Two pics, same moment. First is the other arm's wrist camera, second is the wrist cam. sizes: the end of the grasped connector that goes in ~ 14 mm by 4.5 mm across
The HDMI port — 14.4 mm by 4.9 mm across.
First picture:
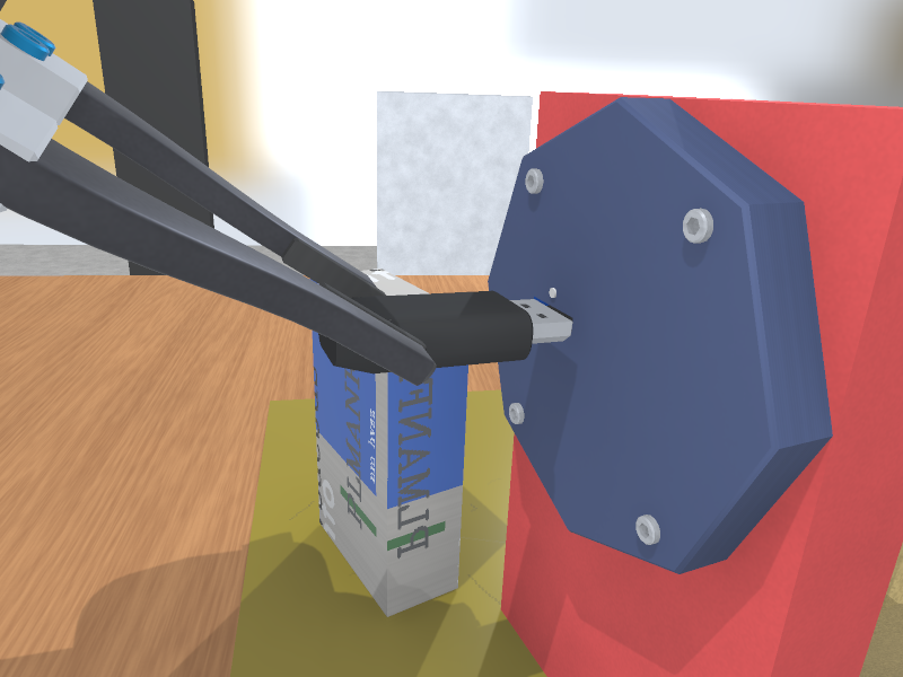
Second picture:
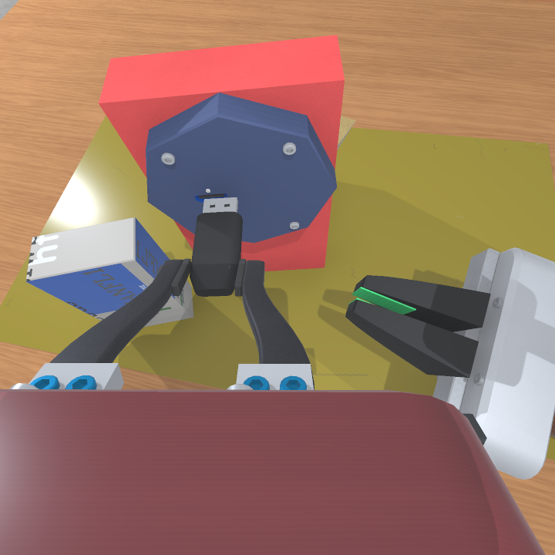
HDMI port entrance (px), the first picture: (551, 318)
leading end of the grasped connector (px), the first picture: (552, 321)
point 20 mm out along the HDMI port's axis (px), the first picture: (459, 329)
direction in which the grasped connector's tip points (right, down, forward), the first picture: [0.92, -0.07, 0.38]
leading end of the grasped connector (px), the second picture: (221, 201)
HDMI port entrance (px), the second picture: (211, 198)
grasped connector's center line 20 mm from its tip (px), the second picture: (218, 240)
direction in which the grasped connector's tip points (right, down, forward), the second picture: [0.00, -0.90, 0.44]
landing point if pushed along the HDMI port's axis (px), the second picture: (222, 195)
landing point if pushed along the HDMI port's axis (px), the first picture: (566, 319)
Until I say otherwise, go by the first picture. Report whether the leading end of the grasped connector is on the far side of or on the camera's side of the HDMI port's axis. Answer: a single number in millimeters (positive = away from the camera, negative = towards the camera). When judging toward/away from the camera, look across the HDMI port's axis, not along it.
-5
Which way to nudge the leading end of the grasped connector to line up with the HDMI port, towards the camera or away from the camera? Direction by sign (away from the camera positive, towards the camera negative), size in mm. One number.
5
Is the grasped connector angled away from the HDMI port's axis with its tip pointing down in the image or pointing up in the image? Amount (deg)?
3° down
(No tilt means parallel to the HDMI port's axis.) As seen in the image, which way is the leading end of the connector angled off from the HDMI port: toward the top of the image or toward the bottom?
bottom
